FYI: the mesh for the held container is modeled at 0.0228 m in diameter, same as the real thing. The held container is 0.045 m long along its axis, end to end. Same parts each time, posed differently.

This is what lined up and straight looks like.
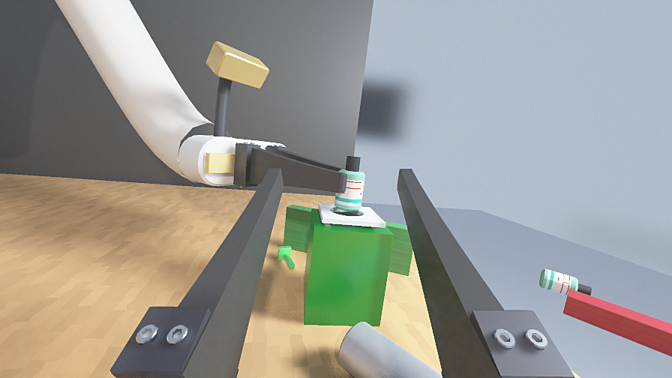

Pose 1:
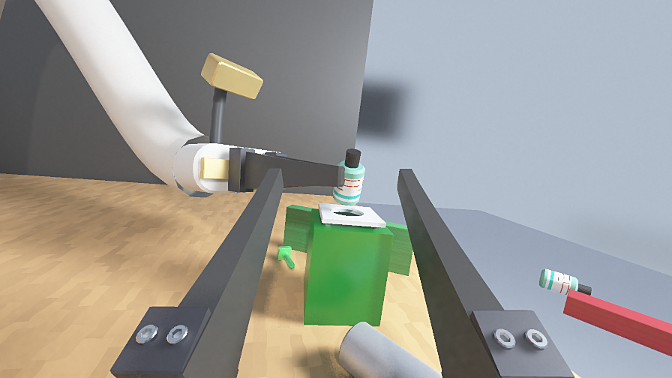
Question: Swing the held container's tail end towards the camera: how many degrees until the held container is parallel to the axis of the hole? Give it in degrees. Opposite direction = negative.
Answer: -20.9
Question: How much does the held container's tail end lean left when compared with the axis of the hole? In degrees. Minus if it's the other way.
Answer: -2.4
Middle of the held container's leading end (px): (345, 199)
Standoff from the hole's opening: 10 mm

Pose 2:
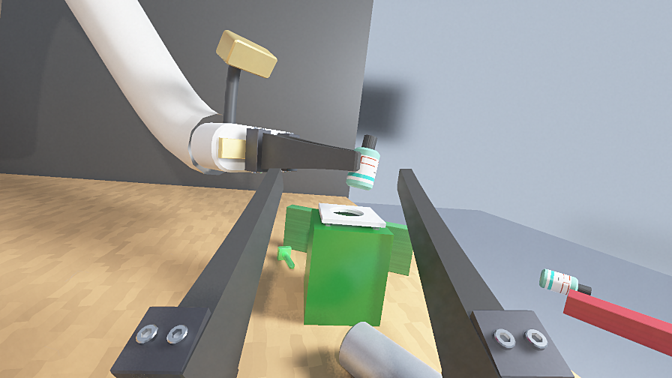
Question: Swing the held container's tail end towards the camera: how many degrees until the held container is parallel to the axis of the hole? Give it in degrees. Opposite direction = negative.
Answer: 11.8
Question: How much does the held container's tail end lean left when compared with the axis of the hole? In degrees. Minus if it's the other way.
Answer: -6.4
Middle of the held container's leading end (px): (358, 187)
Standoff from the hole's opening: 22 mm

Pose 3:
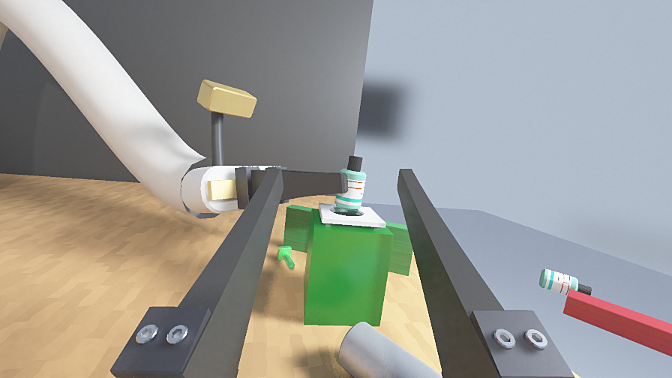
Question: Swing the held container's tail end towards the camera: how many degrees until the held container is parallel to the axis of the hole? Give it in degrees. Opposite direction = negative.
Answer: -0.6
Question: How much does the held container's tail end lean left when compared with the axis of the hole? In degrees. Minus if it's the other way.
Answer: -2.7
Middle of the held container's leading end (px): (347, 207)
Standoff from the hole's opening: 3 mm

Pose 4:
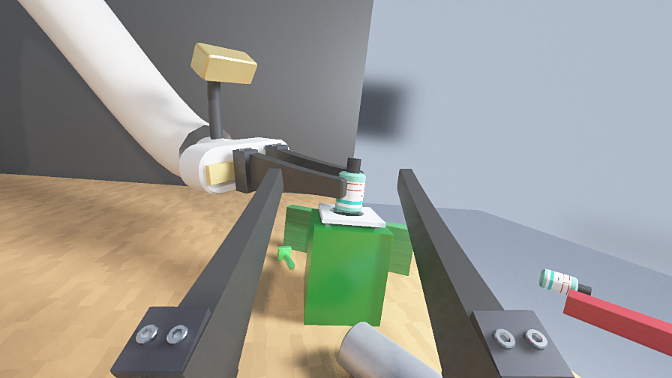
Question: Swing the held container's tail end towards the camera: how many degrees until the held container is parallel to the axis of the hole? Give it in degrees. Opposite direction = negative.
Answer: -0.1
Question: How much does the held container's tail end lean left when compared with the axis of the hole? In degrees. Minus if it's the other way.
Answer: -0.1
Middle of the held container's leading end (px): (347, 210)
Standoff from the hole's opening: 1 mm

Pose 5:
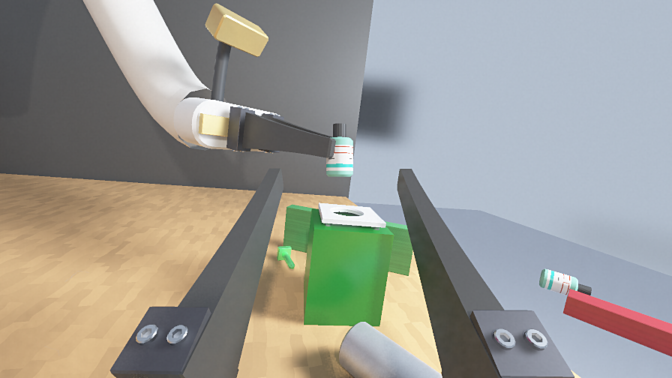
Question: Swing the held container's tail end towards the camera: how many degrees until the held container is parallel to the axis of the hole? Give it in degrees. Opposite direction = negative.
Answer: 6.4
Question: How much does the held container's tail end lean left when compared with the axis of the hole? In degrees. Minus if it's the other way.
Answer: 6.9
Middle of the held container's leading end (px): (339, 176)
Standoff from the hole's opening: 29 mm

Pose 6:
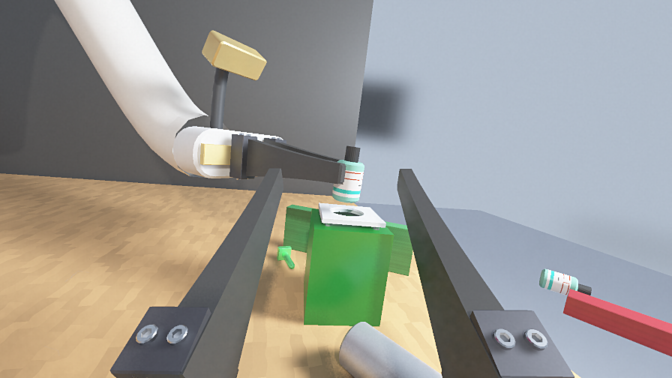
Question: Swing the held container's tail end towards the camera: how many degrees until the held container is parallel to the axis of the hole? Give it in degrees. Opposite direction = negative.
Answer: -0.9
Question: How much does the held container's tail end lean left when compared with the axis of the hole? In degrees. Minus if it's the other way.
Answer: -1.8
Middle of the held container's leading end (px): (345, 200)
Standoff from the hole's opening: 11 mm
